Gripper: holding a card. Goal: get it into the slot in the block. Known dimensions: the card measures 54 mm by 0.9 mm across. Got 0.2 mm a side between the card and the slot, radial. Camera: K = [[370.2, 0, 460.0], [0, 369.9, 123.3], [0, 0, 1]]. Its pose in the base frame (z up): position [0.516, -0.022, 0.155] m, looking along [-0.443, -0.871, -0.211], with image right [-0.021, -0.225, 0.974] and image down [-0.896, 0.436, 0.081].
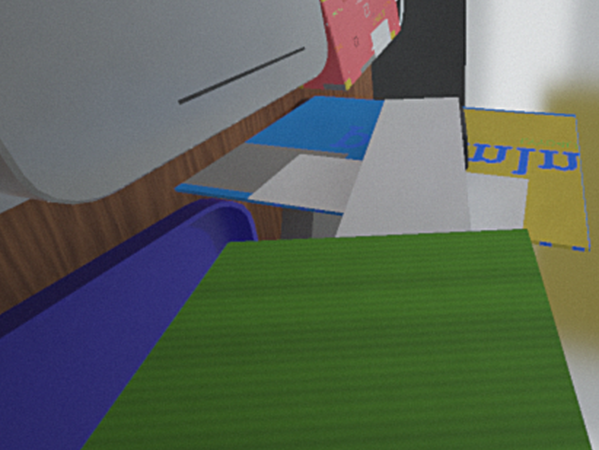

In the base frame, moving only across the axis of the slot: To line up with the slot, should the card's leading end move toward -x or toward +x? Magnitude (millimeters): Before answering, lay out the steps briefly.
Move toward the bottom of the picture ≈ -18.6 mm, along [-0.90, 0.43, 0.00]
Move away from the viewer ≈ 12.0 mm, along [-0.43, -0.90, 0.00]
x: -18.6 × -0.9 + 12.0 × -0.43 = 11.6 mm
Answer: +x, 11.6 mm

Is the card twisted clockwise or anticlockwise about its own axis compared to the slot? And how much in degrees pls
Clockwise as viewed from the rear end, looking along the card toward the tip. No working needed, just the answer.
0 deg

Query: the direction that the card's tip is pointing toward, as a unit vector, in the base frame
[0.00, 0.00, -1.00]

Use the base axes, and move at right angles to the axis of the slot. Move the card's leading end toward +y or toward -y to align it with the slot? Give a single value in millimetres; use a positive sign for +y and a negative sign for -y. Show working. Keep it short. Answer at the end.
Move toward the bottom of the picture ≈ -18.6 mm, along [-0.90, 0.43, 0.00]
Move away from the viewer ≈ 12.0 mm, along [-0.43, -0.90, 0.00]
y: -18.6 × 0.43 + 12.0 × -0.9 = -18.8 mm
Answer: -18.8

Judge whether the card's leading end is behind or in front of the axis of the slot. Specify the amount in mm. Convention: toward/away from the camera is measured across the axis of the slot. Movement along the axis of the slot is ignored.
In front, 12.0 mm

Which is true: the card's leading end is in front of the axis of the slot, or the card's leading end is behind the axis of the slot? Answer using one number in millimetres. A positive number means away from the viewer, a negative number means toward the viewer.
-12.0

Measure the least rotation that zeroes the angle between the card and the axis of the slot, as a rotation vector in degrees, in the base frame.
[0, 0, 0]
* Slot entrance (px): (254, 69)
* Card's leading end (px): (260, 132)
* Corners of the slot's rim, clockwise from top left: (181, 98), (302, 46), (303, 50), (182, 103)
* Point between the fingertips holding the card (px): (425, 141)
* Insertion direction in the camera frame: [-0.97, -0.08, 0.21]
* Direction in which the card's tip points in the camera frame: [-0.97, -0.08, 0.21]
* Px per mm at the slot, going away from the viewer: 2.4

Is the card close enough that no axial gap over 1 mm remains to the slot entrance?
No
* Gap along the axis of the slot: 14.1 mm
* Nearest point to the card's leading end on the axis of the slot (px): (293, 72)
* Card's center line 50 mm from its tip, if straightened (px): (431, 149)
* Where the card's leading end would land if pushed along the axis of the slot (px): (218, 128)
